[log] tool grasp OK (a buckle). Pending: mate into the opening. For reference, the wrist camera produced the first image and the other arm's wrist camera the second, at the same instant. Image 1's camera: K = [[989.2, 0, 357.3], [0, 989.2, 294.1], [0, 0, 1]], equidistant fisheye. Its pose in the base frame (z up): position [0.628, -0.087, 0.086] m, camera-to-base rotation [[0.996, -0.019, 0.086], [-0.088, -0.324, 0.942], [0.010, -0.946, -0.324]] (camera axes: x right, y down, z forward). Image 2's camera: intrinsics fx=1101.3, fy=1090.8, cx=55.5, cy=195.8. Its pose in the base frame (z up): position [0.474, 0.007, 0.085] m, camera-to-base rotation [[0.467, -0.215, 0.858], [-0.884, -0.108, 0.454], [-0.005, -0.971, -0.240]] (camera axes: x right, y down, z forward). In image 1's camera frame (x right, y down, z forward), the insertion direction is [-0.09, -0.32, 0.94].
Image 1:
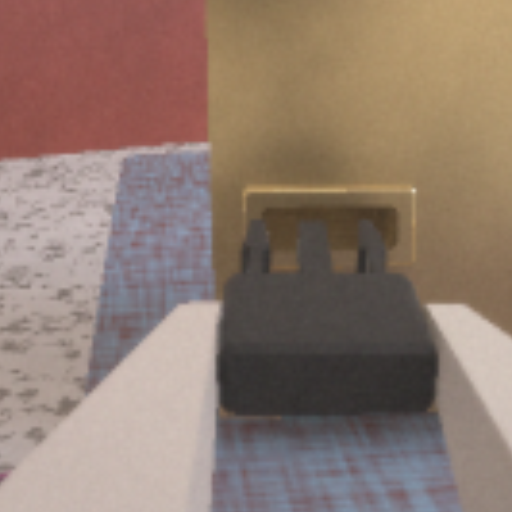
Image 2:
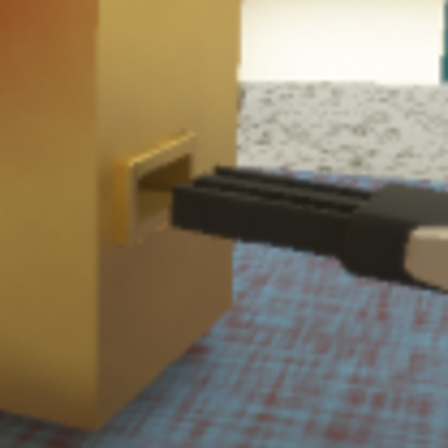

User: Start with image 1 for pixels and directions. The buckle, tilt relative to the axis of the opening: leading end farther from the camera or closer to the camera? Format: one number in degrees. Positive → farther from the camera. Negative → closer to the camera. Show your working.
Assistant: Leading end at (310, 238)
50 mm back along its center line: (328, 382)
If it were straight, that would be at (329, 357)
The difference has a component of 24.2 px farther from the camera
At about 8.0 px/mm, that's 24.2 / 8.0 = 3.0 mm
Its rear end leans asin(3.0 / 50) = 3° that way, so its leading end points closer to the camera
Answer: -3

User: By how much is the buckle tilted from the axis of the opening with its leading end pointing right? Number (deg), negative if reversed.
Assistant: 1

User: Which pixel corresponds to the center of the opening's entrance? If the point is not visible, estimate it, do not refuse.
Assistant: (329, 228)

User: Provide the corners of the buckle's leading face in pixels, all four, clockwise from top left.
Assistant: (250, 219), (372, 220), (370, 258), (250, 257)

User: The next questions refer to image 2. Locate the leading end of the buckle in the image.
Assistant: (194, 194)

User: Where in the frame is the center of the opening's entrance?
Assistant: (165, 186)

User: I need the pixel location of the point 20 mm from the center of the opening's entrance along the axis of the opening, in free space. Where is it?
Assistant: (285, 199)

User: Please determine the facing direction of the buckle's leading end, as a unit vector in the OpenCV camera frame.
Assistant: [-0.88, -0.17, 0.44]

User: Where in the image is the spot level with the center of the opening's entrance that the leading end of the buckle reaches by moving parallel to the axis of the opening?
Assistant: (157, 190)

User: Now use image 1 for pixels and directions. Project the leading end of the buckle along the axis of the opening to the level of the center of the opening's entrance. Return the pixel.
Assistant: (309, 228)
